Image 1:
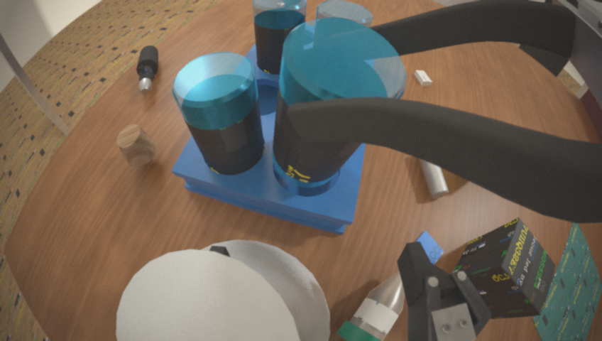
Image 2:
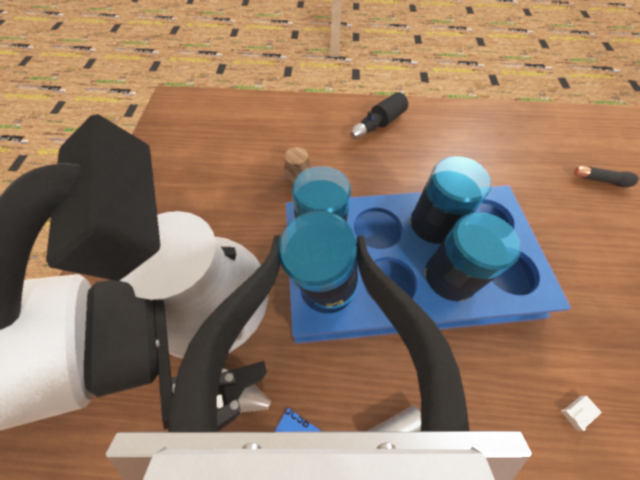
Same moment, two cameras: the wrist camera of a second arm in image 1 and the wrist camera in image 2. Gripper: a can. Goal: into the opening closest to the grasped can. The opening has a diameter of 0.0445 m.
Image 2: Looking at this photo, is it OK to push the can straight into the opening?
Not yet. Tilt the can's top 6.6 degrees right and 9.4 degrees away from the camera, pivoting on its lower end. Move the can 3 mm left and 2 mm toward the camera. Then push it straight in.
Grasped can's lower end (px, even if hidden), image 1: (306, 155)
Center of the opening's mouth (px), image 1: (306, 165)
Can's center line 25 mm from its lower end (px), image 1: (313, 138)
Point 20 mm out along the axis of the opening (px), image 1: (309, 147)
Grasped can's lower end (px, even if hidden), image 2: (331, 281)
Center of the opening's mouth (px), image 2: (327, 286)
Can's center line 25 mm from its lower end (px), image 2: (327, 274)
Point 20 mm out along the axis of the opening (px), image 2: (327, 277)
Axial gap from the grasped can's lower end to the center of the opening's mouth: 6 mm
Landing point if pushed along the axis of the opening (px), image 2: (330, 284)
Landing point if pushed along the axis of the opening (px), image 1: (305, 160)

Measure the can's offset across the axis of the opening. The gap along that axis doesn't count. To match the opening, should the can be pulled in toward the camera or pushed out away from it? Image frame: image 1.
Pulled in

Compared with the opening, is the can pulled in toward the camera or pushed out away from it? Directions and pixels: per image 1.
Pushed out
